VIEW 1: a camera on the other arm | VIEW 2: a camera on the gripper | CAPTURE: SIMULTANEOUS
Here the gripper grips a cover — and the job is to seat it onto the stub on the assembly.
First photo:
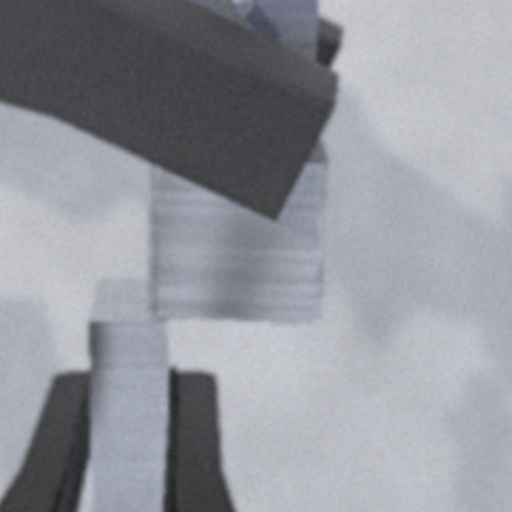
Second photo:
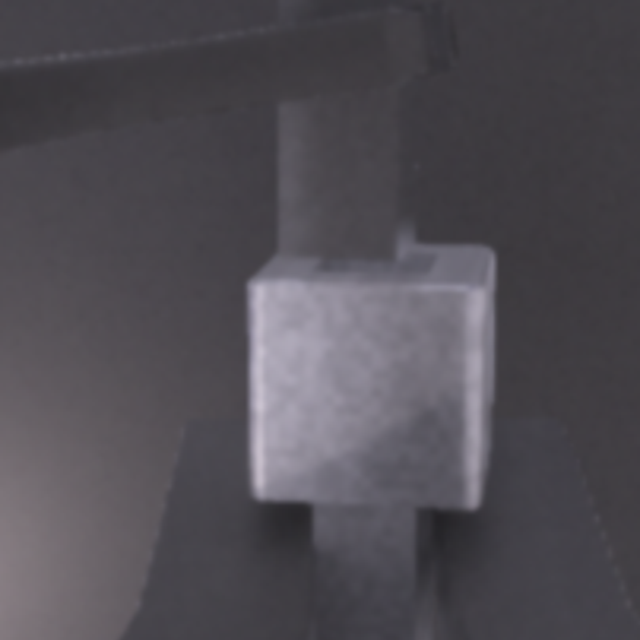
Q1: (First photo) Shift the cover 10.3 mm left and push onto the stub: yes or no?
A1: No. Roll the cover 2 degrees counterclockwise, as seen from its rear end. Then make that move, and guide it straight on.
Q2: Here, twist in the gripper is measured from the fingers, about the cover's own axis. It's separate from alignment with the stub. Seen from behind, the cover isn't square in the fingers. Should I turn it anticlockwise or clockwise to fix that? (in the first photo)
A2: clockwise
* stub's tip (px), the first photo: [130, 299]
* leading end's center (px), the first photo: [233, 275]
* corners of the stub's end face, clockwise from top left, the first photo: [97, 279], [169, 279], [167, 322], [88, 322]
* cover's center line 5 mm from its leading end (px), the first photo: [234, 229]
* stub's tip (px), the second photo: [348, 250]
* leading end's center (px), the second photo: [377, 262]
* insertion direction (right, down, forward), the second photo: [0.00, -0.99, -0.16]
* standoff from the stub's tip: 2.5 mm
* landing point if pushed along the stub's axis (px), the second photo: [377, 227]
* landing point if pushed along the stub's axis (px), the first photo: [233, 298]
